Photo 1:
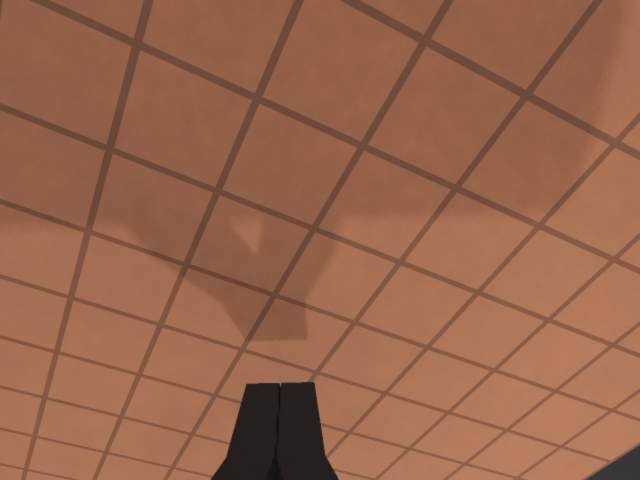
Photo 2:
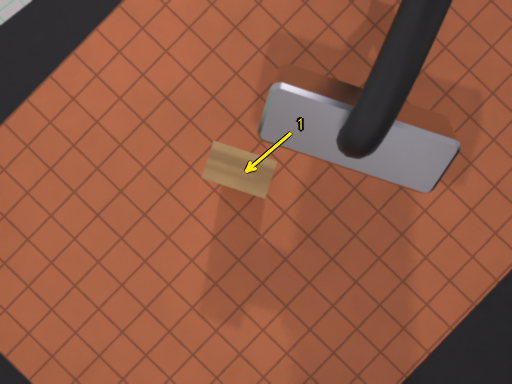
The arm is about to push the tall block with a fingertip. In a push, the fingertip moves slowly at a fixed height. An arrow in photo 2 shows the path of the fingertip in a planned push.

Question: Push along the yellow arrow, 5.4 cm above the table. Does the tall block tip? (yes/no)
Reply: yes
